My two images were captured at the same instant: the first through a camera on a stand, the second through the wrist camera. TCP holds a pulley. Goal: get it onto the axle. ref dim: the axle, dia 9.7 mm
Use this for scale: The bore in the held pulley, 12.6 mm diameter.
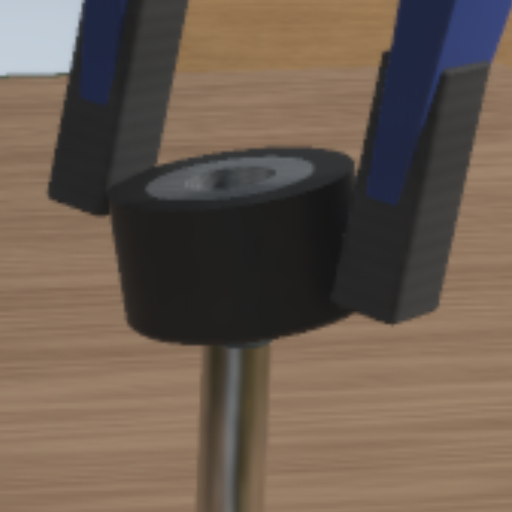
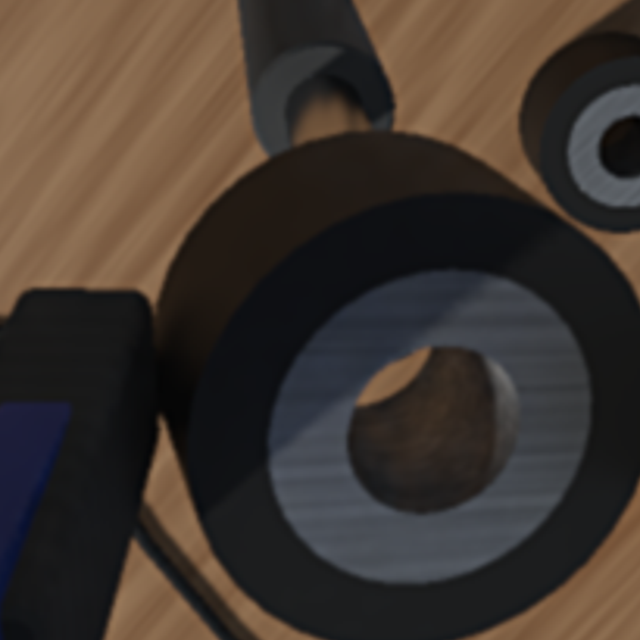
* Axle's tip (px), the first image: (237, 338)
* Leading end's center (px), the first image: (249, 309)
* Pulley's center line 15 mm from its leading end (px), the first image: (233, 205)
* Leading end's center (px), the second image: (360, 333)
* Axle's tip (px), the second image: (380, 314)
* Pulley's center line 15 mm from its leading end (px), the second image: (417, 408)
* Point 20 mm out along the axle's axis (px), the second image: (414, 434)
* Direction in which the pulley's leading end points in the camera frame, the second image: [-0.29, -0.28, 0.92]
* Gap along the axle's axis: 5 mm
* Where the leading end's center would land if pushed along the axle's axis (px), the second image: (354, 308)
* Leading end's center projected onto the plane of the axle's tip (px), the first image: (248, 342)

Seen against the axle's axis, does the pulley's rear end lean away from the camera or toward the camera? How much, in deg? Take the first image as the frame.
Away, 1 degree

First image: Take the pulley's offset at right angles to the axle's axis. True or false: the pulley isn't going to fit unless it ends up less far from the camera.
False

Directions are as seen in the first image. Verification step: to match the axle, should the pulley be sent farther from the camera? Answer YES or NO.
YES

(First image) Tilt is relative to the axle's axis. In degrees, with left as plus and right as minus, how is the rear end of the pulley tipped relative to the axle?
+10°

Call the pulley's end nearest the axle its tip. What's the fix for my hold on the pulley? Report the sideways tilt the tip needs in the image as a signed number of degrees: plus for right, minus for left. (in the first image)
-10°

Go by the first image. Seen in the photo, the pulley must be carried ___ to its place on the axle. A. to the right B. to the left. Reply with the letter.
B
